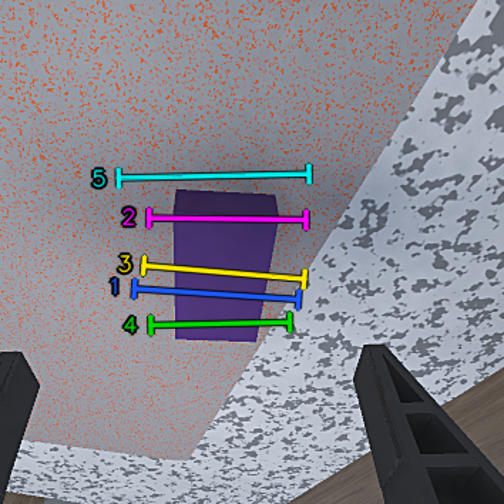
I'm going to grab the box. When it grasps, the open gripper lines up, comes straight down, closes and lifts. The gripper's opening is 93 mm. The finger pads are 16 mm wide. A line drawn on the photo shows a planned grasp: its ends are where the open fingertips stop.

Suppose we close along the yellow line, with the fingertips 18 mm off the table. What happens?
It's held firmly, and lifts cleanly.
